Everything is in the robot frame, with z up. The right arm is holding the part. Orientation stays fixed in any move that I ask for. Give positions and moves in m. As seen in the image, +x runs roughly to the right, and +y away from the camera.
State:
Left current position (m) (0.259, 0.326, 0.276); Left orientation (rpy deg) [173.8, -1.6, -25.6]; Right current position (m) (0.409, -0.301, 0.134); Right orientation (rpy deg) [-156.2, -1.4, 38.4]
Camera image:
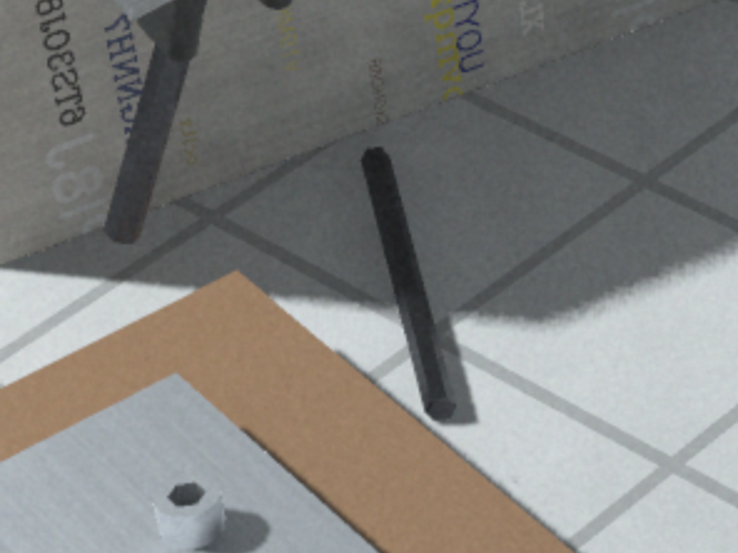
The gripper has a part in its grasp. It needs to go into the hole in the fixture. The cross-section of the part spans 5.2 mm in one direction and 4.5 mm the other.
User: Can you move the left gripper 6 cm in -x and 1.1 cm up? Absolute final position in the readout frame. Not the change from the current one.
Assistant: (0.199, 0.326, 0.287)
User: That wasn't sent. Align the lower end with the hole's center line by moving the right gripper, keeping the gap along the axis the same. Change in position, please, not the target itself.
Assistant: (0.002, -0.003, 0.000)
